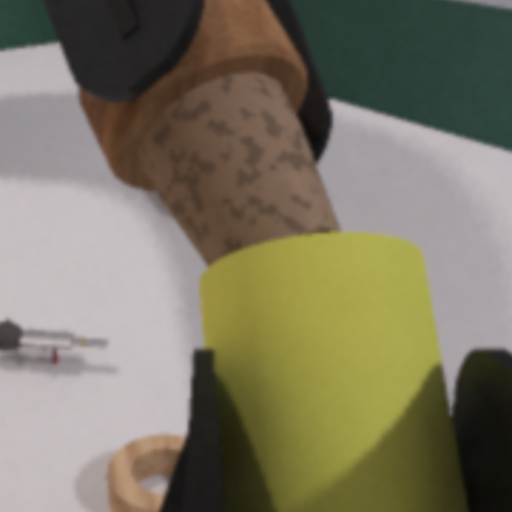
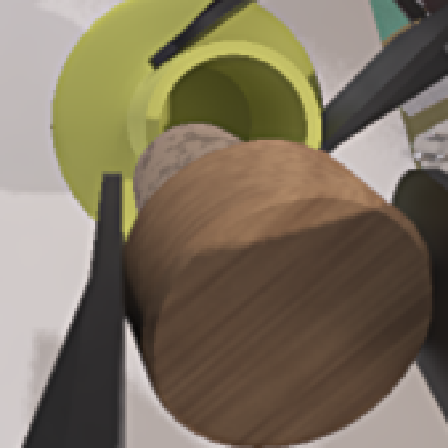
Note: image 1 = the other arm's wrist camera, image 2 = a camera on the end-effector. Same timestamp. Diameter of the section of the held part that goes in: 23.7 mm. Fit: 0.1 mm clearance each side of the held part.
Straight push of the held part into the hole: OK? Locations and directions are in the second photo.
Not yet. Tilt the held part's rear end 8.1 deg left and 18.4 deg up in the image, pivoting on its tip. Shift the held part 7.7 mm right and 7.6 mm up in the image. Then guide it straight in.
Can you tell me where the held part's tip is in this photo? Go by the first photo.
[285, 266]
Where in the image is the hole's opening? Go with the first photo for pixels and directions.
[310, 274]
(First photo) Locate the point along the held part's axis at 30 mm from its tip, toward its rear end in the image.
[199, 105]
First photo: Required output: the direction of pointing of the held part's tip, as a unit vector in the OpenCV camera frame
[0.41, 0.84, -0.36]
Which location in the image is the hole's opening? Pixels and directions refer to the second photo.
[233, 128]
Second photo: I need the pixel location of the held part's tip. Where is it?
[190, 179]
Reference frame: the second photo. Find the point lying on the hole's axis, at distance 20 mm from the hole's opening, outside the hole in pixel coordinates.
[264, 133]
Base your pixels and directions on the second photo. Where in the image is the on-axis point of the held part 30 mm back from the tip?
[262, 282]
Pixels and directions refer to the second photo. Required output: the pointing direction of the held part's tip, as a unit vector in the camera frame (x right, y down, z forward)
[-0.18, -0.32, 0.93]
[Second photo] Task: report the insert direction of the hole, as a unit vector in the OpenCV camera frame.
[-0.04, -0.01, 1.00]
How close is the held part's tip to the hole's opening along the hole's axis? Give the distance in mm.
5.1 mm
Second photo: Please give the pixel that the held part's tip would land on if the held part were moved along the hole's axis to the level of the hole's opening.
[185, 176]
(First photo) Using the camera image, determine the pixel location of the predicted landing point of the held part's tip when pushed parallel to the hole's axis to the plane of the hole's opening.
[289, 301]
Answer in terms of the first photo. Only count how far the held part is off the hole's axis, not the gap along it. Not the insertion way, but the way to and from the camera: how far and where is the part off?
10.4 mm too far from the camera
